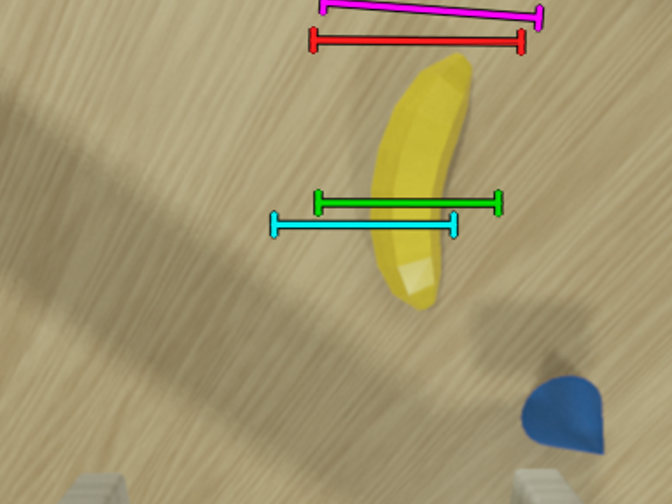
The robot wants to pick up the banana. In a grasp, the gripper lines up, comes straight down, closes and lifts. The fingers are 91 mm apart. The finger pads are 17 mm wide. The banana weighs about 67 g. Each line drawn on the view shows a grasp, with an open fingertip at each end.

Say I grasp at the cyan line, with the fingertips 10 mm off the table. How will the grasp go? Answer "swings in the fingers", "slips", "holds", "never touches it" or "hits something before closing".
holds
